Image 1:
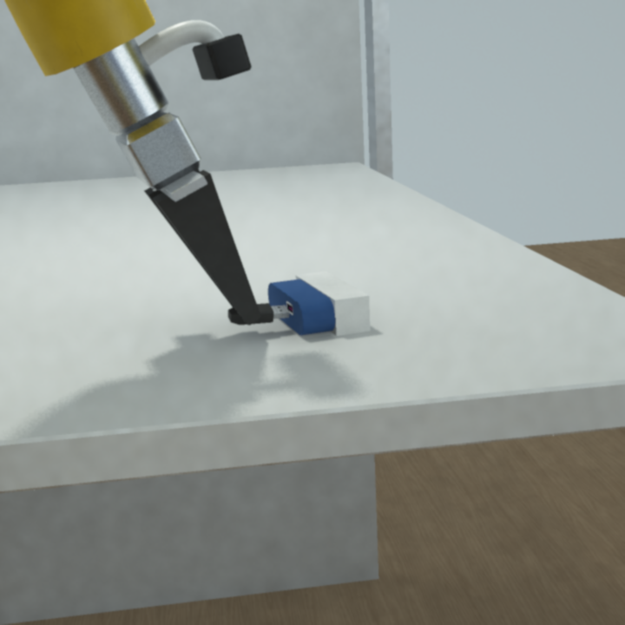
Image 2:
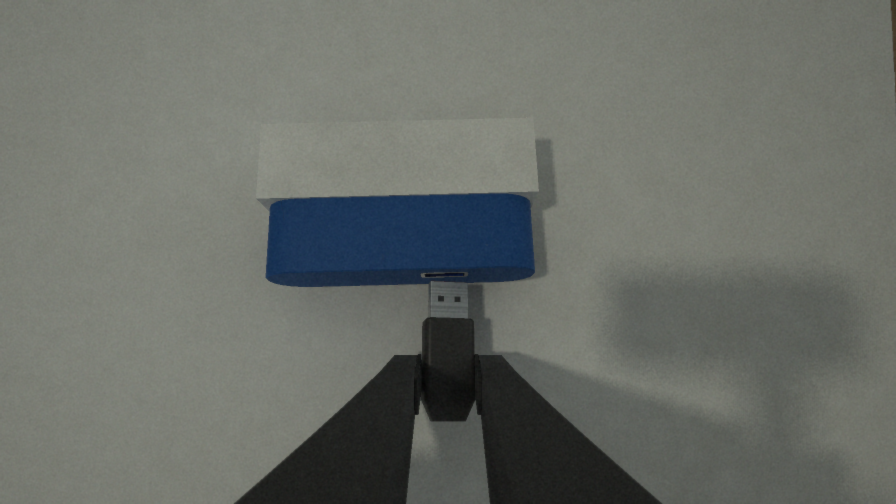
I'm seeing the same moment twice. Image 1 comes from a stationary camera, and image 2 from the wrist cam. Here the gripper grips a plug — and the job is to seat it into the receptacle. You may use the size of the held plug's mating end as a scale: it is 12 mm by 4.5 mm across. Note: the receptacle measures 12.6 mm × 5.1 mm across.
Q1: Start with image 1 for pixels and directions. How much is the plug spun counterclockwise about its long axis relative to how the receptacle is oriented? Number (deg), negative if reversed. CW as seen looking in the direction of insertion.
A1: -11

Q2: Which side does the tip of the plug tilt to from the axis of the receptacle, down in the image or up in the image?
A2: down
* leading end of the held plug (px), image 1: (287, 311)
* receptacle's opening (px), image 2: (444, 274)

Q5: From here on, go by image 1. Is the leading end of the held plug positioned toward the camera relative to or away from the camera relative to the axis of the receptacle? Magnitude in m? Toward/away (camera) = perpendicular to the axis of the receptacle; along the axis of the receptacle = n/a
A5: toward, 0.0005 m
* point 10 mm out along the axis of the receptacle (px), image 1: (276, 309)
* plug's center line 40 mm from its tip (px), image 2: (447, 413)
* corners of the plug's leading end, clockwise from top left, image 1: (285, 304), (289, 312), (289, 317), (284, 310)
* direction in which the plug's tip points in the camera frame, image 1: [0.95, -0.08, 0.29]
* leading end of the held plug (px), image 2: (447, 282)
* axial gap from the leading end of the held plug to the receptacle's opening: 0.0023 m
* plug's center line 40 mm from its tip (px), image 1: (232, 315)
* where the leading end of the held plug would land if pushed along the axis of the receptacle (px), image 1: (290, 310)
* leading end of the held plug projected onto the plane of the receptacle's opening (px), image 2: (447, 275)
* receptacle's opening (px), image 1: (289, 308)
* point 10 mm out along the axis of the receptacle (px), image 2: (445, 306)

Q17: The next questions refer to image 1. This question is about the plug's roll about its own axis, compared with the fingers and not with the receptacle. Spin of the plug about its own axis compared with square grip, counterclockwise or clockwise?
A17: clockwise

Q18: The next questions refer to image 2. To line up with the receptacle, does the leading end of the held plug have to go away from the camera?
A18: no

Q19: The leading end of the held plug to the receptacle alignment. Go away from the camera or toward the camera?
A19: toward

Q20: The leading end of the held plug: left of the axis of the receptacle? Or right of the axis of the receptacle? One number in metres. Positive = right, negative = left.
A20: +0.0010

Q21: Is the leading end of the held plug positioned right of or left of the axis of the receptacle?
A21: right
